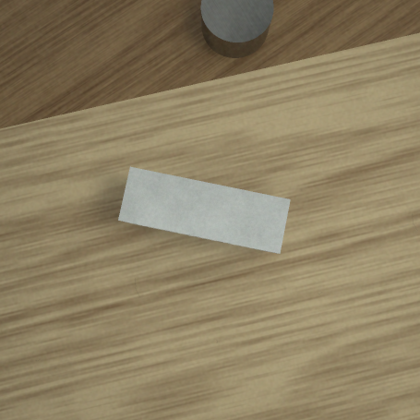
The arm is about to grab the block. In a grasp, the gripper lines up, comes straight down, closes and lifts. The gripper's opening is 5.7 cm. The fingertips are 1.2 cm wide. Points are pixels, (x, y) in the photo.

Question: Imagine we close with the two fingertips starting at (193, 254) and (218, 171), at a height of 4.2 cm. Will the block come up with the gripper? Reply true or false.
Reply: true
